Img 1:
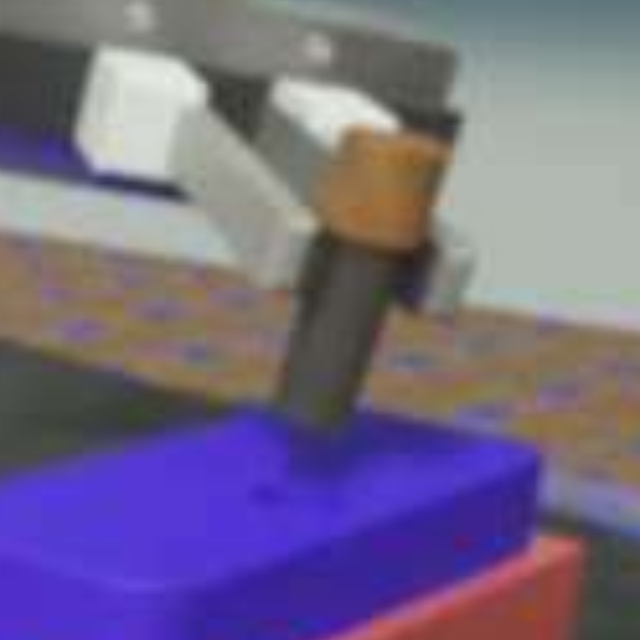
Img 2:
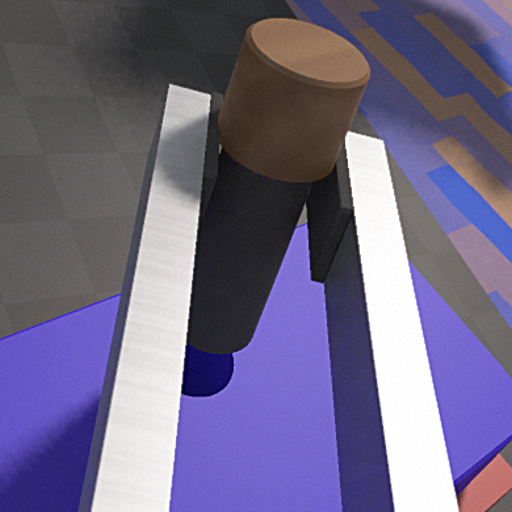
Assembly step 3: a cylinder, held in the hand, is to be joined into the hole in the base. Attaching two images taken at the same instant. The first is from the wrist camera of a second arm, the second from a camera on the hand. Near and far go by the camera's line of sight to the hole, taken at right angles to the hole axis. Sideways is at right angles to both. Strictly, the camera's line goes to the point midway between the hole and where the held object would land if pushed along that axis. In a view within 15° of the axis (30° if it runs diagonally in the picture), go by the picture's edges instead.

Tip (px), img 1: (307, 422)
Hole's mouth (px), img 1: (297, 498)
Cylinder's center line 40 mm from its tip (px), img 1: (396, 142)
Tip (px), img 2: (209, 323)
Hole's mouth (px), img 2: (188, 352)
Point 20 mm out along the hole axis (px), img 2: (250, 256)
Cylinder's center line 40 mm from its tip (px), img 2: (308, 53)
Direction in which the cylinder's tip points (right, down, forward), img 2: [-0.29, 0.87, 0.40]
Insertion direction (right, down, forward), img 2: [-0.42, 0.77, 0.48]
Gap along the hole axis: 10 mm
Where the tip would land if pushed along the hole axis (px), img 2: (179, 371)
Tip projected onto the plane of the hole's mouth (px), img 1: (297, 491)
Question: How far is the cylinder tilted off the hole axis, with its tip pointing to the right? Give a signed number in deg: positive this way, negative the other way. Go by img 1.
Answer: -9.6
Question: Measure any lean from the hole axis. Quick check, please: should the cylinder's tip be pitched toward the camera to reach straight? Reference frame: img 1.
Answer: Yes
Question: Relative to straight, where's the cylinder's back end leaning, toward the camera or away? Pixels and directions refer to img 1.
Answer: It's leaning toward the camera.
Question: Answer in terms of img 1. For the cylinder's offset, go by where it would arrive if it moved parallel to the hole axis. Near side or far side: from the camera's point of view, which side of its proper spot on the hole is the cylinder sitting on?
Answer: Far side
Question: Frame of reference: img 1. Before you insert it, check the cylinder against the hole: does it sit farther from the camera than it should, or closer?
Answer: Farther
